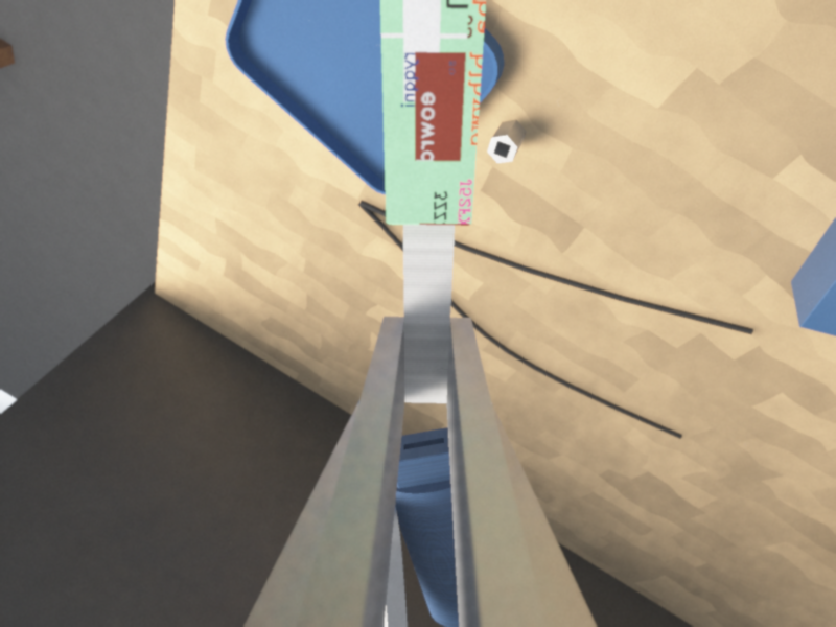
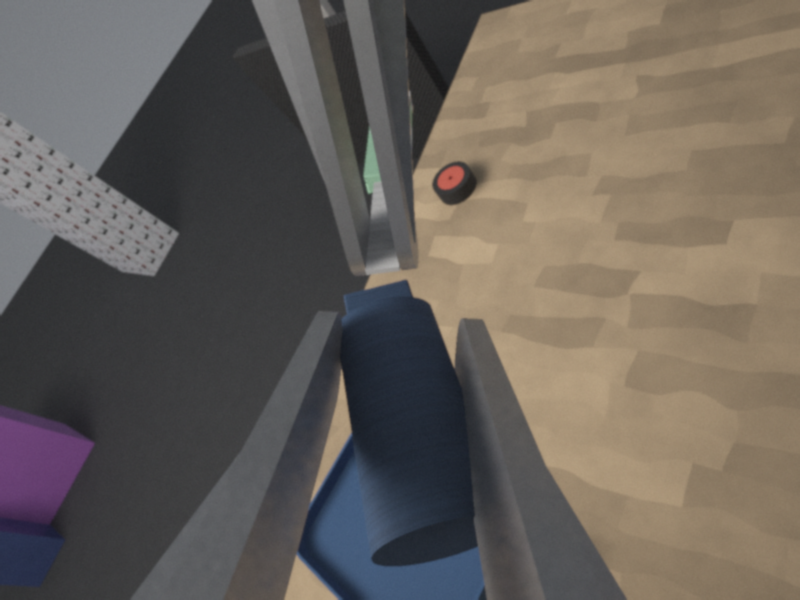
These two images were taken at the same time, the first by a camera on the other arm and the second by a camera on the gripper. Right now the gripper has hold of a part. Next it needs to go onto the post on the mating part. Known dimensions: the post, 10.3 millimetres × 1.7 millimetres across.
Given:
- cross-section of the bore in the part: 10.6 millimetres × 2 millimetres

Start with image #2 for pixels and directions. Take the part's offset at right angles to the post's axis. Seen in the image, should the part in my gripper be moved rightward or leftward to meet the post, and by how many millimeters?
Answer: Rightward, 0.7 mm

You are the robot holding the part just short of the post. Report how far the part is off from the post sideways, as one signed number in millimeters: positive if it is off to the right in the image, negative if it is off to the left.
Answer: -0.7 mm

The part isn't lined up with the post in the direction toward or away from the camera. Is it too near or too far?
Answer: Too near

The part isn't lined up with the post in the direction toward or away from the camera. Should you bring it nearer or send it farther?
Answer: Farther

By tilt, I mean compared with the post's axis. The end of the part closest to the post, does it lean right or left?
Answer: It leans left.

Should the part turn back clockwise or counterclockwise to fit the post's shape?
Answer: counterclockwise

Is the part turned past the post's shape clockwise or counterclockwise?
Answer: clockwise

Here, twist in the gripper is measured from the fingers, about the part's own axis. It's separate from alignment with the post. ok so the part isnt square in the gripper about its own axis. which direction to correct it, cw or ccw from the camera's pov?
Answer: cw

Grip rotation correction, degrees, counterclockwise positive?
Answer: -11°

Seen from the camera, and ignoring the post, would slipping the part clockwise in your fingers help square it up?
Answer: Yes

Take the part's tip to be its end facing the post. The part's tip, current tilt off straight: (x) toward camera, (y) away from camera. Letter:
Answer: y
